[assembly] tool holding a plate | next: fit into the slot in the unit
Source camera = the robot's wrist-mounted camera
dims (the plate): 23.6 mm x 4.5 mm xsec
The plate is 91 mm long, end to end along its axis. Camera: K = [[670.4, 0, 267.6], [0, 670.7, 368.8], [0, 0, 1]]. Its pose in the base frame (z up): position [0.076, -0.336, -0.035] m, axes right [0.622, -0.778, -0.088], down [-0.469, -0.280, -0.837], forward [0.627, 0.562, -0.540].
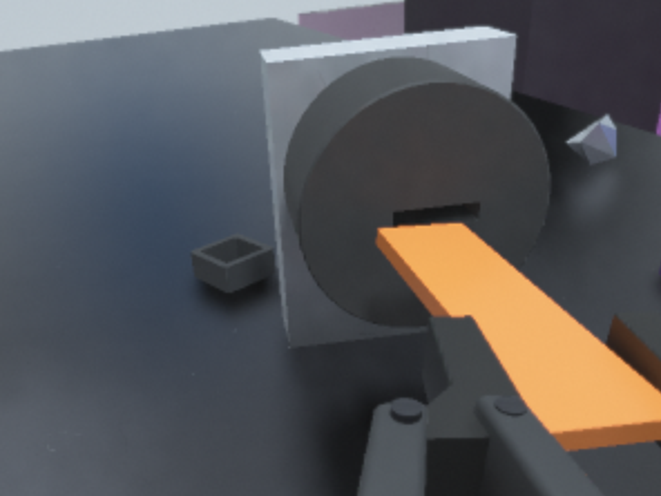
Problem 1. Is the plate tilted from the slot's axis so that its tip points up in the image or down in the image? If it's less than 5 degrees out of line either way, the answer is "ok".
ok

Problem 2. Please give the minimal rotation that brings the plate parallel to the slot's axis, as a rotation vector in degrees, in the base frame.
[0, 0, -4]

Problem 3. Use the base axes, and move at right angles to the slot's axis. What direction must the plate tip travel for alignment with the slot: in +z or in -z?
+z

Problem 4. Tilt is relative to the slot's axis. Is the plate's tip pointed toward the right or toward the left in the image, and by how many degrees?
Toward the left, 4°

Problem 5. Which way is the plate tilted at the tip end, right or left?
Left

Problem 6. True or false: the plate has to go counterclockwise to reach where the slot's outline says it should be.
True.

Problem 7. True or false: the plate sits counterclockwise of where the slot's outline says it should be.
False.

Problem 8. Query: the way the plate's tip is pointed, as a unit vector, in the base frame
[0.67, 0.74, 0.00]

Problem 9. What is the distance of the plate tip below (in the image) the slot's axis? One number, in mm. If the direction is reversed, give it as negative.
+2.0

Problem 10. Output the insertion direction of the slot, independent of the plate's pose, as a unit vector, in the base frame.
[0.73, 0.69, 0.00]

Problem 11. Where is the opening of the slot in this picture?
(436, 216)

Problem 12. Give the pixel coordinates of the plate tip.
(418, 233)

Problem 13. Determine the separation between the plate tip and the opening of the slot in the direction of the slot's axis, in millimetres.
7.4 mm

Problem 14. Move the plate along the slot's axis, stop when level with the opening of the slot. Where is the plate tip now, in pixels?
(411, 224)

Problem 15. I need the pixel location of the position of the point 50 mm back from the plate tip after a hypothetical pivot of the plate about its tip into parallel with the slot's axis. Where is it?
(483, 319)

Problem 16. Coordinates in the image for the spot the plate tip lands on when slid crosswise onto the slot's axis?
(444, 225)

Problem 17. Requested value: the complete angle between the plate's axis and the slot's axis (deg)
4 degrees
